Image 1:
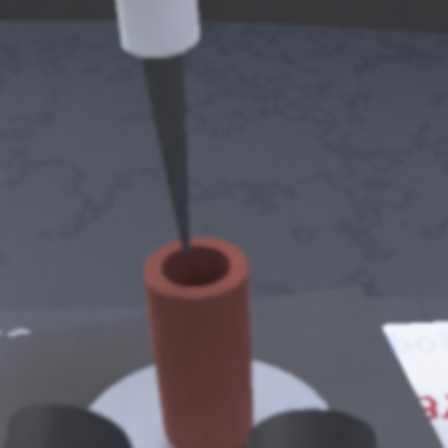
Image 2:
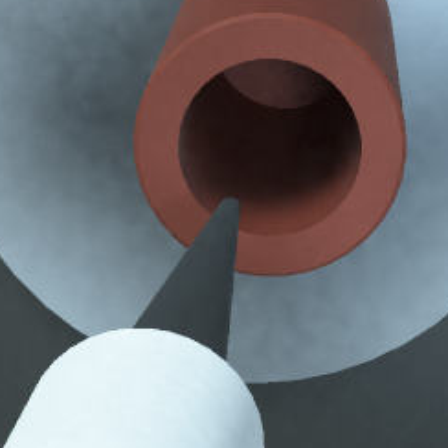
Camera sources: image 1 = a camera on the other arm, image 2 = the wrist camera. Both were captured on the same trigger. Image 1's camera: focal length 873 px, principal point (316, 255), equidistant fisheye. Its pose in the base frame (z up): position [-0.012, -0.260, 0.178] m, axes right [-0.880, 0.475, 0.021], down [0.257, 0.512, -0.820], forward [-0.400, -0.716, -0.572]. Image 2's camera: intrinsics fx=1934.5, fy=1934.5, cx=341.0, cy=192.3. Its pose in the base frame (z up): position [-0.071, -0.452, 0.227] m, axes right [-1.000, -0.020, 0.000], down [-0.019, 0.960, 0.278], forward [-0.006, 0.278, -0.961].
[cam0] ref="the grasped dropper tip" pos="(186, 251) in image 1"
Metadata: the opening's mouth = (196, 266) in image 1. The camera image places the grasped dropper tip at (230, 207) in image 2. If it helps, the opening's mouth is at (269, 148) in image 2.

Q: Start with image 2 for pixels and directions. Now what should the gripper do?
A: Swing the grasped dropper's rear end 2.8° right, pivoting on its tip. Shift the grasped dropper 2 mm right and 4 mm to the near side. Then guide it straight in.
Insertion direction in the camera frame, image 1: [-0.02, 0.82, 0.57]
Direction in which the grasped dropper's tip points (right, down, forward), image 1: [0.02, 0.80, 0.59]
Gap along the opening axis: 7 mm
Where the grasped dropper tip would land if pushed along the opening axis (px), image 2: (234, 184)
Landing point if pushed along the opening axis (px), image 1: (188, 277)
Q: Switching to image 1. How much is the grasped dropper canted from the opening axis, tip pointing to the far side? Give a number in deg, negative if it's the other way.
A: 1.1
